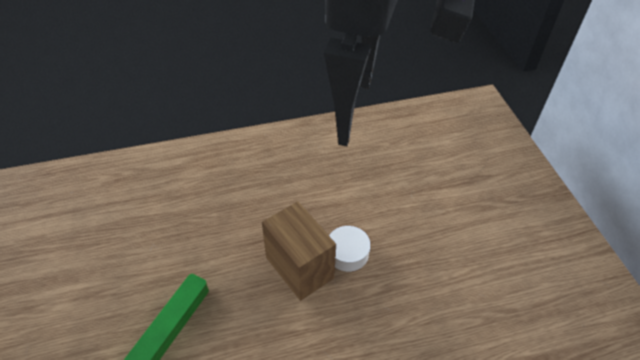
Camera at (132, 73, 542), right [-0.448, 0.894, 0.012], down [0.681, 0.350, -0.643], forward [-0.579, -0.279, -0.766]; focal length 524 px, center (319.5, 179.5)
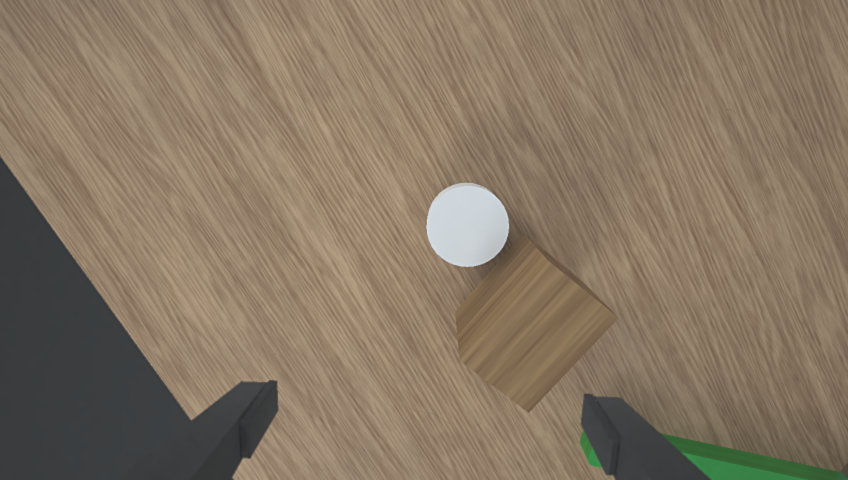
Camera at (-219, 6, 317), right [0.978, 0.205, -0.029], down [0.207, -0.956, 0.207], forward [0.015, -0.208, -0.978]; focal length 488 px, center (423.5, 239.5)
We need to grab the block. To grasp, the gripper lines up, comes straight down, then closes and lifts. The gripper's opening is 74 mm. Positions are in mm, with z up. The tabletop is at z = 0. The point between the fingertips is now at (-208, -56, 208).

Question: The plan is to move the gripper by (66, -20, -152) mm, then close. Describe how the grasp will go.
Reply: It's held firmly, and lifts cleanly.

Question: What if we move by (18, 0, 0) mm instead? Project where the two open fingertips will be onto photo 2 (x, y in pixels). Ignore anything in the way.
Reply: (348, 409) and (651, 422)

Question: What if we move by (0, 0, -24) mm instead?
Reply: (304, 352) and (557, 363)

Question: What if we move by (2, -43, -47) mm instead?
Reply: (309, 436) and (516, 446)

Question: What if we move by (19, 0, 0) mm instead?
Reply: (355, 411) and (659, 424)

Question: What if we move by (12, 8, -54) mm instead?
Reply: (365, 302) and (577, 310)

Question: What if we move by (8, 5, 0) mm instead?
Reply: (313, 382) and (619, 395)
